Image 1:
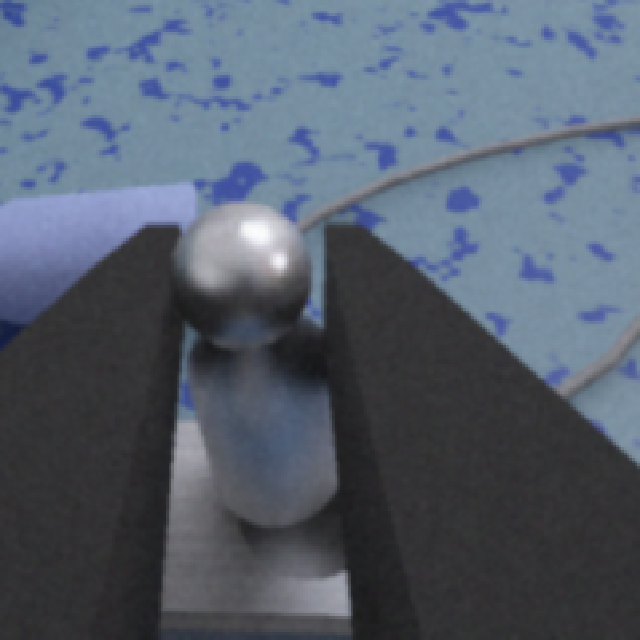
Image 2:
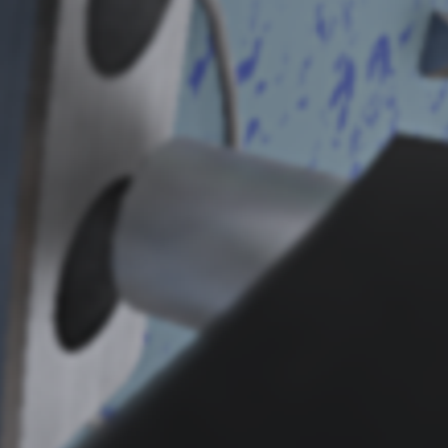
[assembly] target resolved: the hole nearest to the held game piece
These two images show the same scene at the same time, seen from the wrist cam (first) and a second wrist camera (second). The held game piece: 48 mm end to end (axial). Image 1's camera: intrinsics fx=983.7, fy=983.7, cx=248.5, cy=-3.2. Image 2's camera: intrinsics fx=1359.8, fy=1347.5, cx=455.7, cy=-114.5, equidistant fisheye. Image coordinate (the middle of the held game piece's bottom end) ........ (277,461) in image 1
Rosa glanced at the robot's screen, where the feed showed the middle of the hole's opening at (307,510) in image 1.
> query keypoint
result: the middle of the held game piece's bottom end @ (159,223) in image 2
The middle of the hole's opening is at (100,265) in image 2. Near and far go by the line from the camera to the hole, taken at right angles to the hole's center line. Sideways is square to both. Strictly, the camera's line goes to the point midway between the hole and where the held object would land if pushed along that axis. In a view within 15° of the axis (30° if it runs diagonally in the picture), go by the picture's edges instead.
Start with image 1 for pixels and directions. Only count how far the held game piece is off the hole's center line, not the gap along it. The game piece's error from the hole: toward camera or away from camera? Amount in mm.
Away from camera, 4.6 mm.
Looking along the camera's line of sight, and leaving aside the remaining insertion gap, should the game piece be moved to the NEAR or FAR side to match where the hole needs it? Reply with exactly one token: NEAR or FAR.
NEAR
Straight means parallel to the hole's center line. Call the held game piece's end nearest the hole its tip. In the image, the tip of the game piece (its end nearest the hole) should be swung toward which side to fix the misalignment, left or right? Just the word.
left
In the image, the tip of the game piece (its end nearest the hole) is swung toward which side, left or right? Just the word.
right
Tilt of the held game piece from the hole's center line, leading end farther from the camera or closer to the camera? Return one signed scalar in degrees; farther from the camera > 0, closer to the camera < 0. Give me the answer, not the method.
+5
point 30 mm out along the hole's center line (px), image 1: (312,359)
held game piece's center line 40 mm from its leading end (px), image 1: (241,271)
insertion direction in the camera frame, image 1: [0.01, 0.87, 0.50]
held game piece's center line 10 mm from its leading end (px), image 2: (250,250)
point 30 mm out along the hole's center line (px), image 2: (391,368)
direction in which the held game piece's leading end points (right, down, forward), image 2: [-0.94, -0.15, 0.31]
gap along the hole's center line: 3.6 mm
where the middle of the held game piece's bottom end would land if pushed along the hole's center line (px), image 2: (127,211)
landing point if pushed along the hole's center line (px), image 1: (277,477)
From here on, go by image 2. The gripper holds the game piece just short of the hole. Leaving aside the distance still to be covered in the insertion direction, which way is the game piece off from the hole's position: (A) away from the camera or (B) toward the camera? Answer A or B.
A
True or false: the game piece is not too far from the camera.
False
